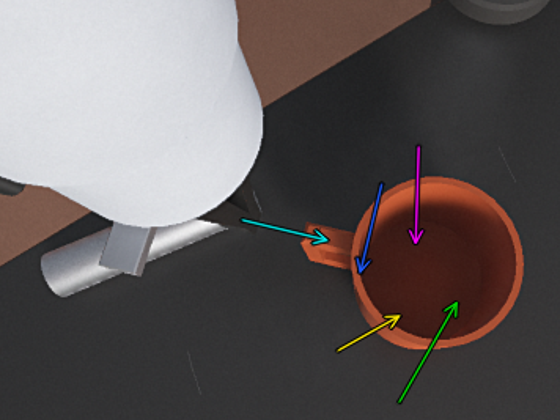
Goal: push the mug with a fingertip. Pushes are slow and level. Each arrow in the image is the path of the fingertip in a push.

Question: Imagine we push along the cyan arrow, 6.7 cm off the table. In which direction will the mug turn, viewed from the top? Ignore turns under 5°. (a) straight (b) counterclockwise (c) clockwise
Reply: a
